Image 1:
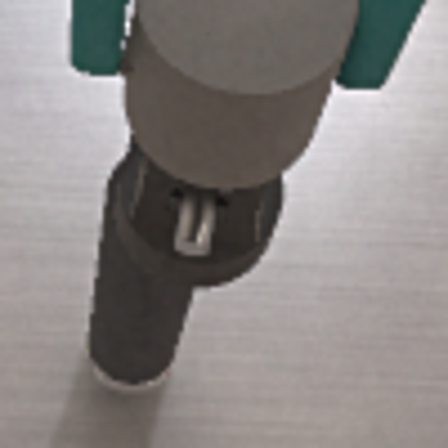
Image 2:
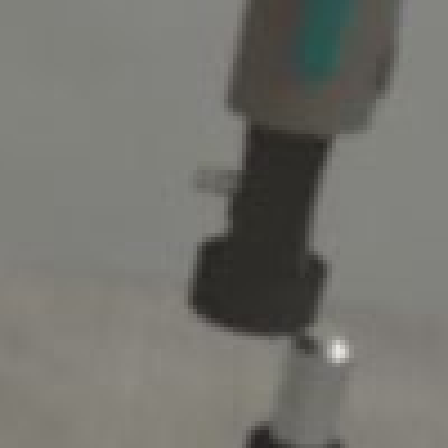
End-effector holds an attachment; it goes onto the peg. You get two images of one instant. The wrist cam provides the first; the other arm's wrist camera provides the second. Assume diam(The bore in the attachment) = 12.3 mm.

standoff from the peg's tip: 3.2 mm
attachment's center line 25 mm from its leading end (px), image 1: (214, 129)
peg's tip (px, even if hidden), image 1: (176, 133)
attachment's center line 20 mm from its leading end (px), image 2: (278, 191)
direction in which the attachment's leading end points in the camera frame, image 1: [-0.08, 0.37, 0.93]
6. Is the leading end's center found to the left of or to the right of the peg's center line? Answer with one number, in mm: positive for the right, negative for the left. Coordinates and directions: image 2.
-13.0
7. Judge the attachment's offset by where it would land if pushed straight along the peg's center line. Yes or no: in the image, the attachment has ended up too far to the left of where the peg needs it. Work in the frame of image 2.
Yes
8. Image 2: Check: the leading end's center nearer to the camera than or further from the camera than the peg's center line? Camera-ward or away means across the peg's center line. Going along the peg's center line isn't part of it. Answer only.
nearer
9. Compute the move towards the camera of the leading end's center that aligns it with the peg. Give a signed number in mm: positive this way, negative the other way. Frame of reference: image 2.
-4.0
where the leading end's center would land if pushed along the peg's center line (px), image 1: (192, 224)
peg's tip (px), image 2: (326, 333)
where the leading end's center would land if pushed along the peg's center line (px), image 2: (246, 327)
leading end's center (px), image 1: (194, 214)
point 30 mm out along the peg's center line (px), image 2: (373, 155)
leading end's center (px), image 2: (250, 310)
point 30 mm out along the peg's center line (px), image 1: (200, 22)
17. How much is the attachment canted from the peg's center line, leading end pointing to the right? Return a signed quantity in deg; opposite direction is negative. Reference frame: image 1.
1
